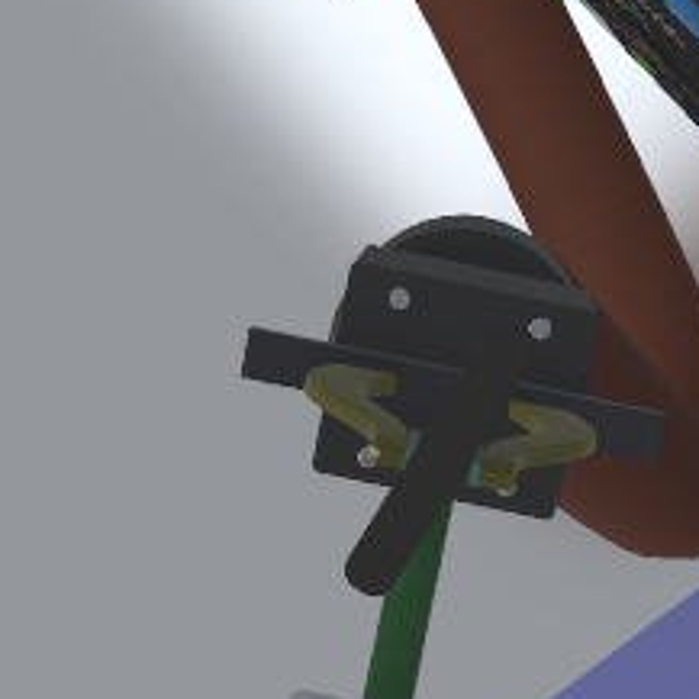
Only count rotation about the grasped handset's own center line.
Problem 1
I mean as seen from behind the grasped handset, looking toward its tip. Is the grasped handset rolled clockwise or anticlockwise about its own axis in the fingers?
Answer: anticlockwise
